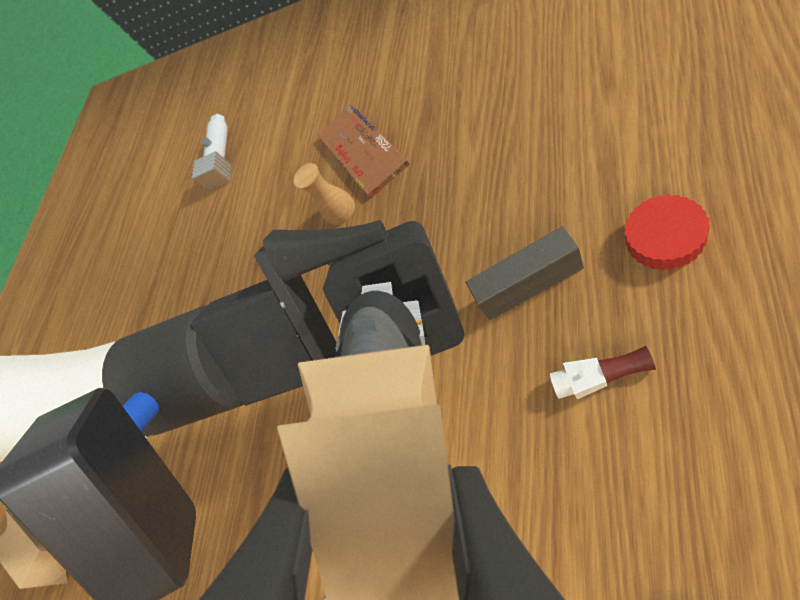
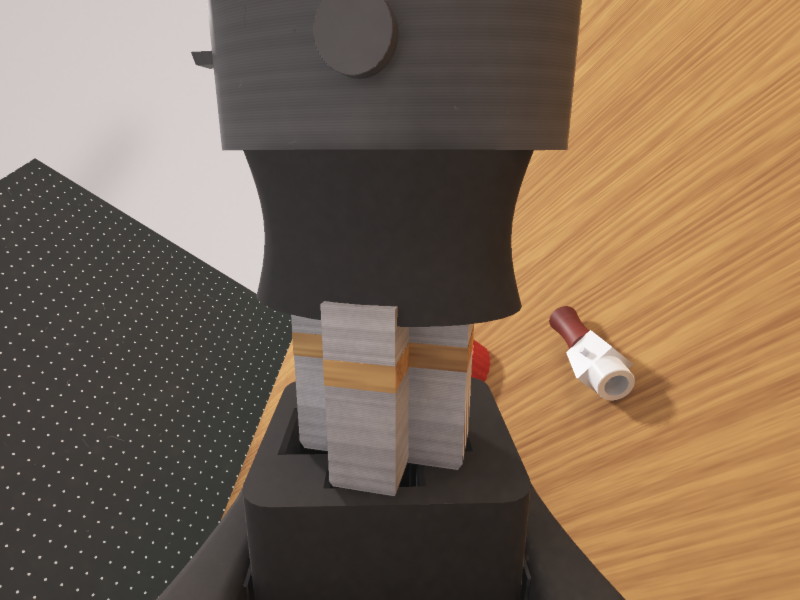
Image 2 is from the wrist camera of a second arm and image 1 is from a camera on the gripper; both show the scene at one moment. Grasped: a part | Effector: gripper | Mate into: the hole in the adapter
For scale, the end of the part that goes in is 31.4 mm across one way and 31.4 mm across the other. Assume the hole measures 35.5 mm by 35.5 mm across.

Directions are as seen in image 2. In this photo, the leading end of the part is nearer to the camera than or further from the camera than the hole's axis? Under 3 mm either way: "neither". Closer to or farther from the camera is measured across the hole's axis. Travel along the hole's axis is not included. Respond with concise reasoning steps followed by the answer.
Image 2: tip at [386, 442], hole at [376, 428]
Image 1: tip at [382, 317], hole at [392, 308]
Let g be the gap along the axis, d the offset away from image 2's camera, and s the offset to the right in image 2
s ≈ 1.9 mm
In image 2 it looks -2.7 mm out along the axis: 0.85 g + 0.53 d - 0.01 s = -2.7
In image 1 it looks -4.3 mm across the axis (right is positive): 0.93 d + 0.37 s = -4.3
Solving: g = 0.2 mm, d = -5.4 mm
So: Nearer

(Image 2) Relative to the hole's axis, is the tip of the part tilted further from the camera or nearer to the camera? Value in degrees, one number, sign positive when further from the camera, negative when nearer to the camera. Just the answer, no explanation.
0

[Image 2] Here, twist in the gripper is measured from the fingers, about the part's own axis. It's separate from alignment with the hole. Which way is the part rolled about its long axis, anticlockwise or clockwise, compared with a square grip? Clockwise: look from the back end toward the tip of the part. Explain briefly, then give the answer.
Across its tip, its midline runs from [315, 432] to [461, 452]
Square in the fingers, that would run from [320, 426] to [458, 459]
So it's rolled about 9° anticlockwise
So: Anticlockwise

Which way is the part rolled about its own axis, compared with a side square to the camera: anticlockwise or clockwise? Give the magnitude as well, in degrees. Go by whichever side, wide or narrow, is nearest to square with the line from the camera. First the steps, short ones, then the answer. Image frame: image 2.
Across its tip, its midline runs from [315, 432] to [461, 452]
Square to the camera, that would run from [310, 443] to [460, 440]
So it's rolled about 15° clockwise
So: Clockwise, 15°

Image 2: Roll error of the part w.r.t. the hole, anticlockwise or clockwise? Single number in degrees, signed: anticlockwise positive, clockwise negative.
-15

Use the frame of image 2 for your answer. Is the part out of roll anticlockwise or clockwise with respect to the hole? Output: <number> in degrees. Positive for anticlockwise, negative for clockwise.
-15
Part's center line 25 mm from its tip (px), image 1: [382, 345]
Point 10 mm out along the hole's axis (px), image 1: [392, 318]
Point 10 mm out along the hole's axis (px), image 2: [375, 384]
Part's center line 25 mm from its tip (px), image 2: [384, 323]
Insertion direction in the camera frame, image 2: [0.00, 0.96, 0.29]
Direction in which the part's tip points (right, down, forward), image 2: [0.00, 0.96, 0.29]
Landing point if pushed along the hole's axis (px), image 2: [386, 442]
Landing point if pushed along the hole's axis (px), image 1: [382, 317]

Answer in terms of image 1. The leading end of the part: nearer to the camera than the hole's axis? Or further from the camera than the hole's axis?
Further
